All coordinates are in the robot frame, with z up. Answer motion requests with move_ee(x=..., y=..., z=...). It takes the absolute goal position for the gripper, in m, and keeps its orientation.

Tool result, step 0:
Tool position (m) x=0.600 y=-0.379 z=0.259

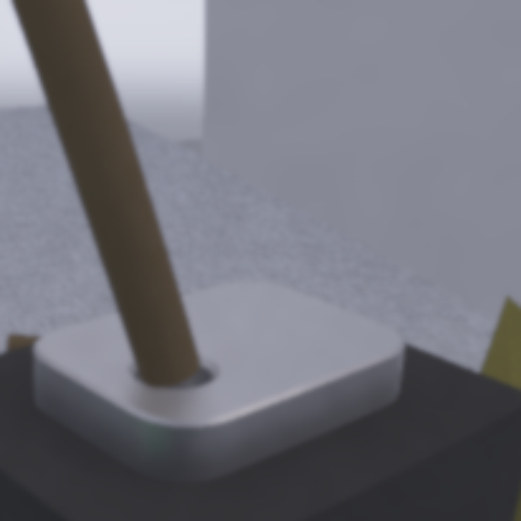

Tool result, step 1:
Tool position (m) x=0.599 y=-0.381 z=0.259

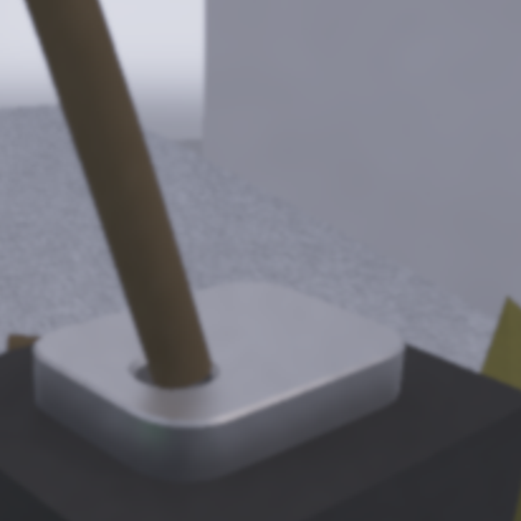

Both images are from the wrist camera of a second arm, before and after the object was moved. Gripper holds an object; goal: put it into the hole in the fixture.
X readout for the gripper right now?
0.599 m

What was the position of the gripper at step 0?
x=0.600 y=-0.379 z=0.259
